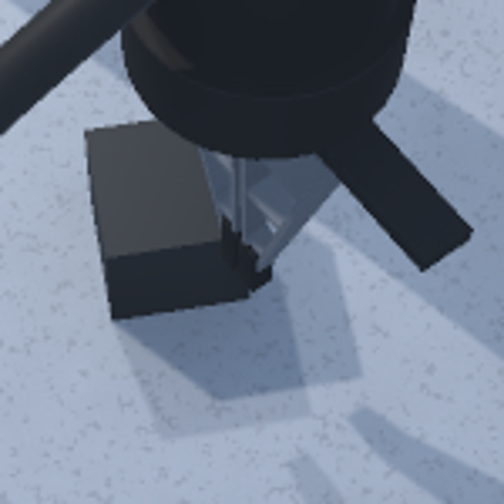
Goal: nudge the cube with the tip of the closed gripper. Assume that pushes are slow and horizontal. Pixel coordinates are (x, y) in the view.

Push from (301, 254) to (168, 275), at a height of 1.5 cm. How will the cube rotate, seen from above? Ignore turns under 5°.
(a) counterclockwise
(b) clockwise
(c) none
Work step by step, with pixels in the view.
In the view, it goes mostly left.
The center of mass is at (168, 216). Projected to the push's height, it's at (168, 227).
The push's line passes below the center of mass.
Pushing left, below the center of mass, turns it clockwise.
Answer: b
